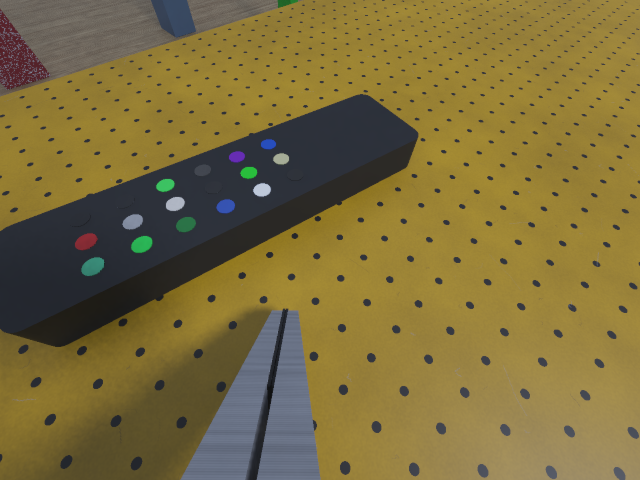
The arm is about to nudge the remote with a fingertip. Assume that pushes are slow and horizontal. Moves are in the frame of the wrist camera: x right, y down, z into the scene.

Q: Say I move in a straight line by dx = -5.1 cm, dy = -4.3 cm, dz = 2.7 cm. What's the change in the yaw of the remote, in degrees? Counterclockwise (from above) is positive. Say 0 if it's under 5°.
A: -23

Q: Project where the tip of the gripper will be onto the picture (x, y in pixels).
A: (179, 205)
